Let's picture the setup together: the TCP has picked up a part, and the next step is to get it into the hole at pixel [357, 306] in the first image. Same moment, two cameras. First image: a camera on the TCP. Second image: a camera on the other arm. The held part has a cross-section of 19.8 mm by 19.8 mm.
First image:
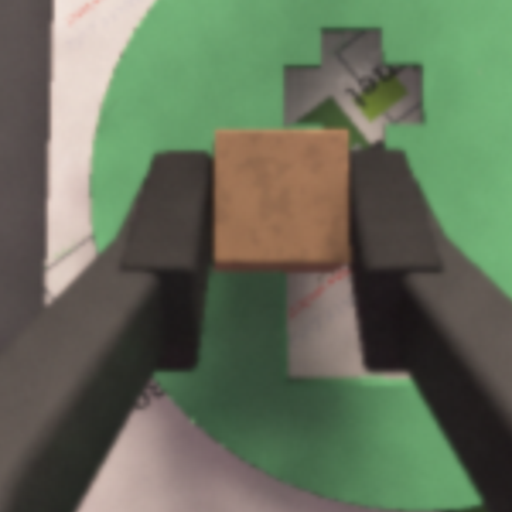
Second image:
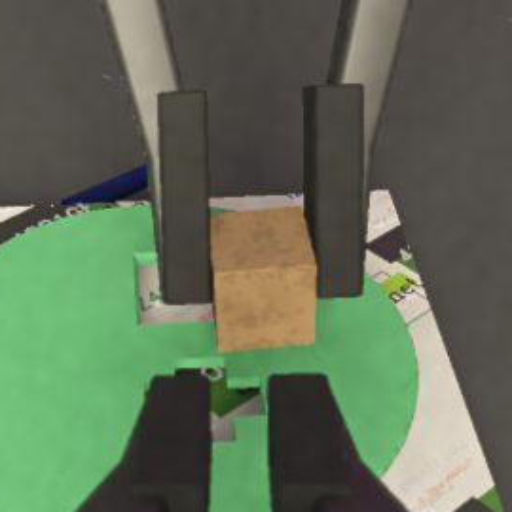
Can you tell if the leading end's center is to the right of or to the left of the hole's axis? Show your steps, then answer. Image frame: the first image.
Leading end at [273, 212], hole at [357, 306]
Gap along the axis ≈ 3.0 mm
Pushed straight in, it lands at [273, 214]
Its miss has a component of 82.1 px left
Scale that way ≈ 6.02 px/mm
Offset = 82.1 / 6.02 = 13.6 mm
Answer: left

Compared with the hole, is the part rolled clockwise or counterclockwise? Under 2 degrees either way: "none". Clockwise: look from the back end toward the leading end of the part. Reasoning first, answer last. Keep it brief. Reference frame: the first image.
Across its leading end, its midline runs from [213, 212] to [333, 212]
Matched to the hole, that would run from [213, 212] to [333, 212]
So it's rolled about 0°
Answer: none

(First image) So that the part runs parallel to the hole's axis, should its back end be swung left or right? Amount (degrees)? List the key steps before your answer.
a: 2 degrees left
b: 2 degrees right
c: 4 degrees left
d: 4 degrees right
Leading end at [273, 212]
20 mm back along its center line: [281, 196]
If it were straight, that would be at [272, 196]
The difference has a component of 8.7 px right
At about 6.75 px/mm, that's 8.7 / 6.75 = 1.3 mm
Its back end leans asin(1.3 / 20) = 4° that way, so its leading end points left
Answer: c

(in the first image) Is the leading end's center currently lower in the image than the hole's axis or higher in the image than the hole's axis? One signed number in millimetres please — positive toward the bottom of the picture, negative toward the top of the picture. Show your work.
Leading end at [273, 212], hole at [357, 306]
Gap along the axis ≈ 3.0 mm
Pushed straight in, it lands at [273, 214]
Its miss has a component of 92.5 px toward the top of the picture
Scale that way ≈ 6.0 px/mm
Offset = 92.5 / 6.0 = 15.4 mm
Answer: -15.4
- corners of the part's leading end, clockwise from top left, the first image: [213, 153], [331, 153], [334, 272], [213, 271]
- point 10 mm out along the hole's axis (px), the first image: [362, 303]
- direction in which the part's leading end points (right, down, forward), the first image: [0.03, 0.19, 0.98]
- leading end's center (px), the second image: [260, 316]
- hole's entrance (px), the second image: [190, 285]
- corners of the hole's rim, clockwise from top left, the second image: [137, 255], [236, 251], [247, 316], [141, 321]
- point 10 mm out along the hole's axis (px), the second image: [191, 249]
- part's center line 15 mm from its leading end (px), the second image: [259, 261]
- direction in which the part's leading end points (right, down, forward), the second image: [0.09, 0.72, 0.68]
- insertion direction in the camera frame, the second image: [0.03, 0.73, 0.69]
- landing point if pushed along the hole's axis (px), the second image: [259, 327]
